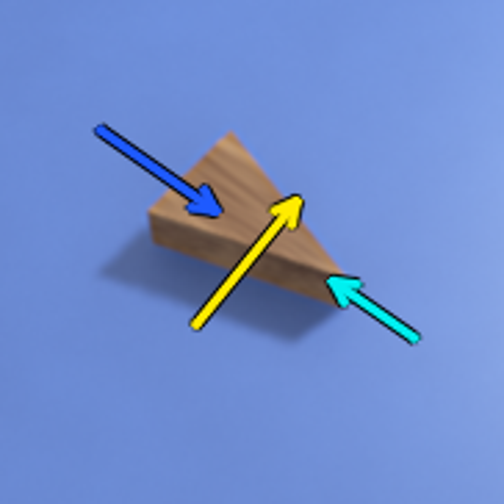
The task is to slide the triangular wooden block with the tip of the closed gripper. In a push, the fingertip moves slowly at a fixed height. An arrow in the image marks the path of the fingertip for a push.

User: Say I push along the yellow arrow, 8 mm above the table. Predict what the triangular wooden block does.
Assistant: It slides, and turns counterclockwise by about 50° (seen from above).
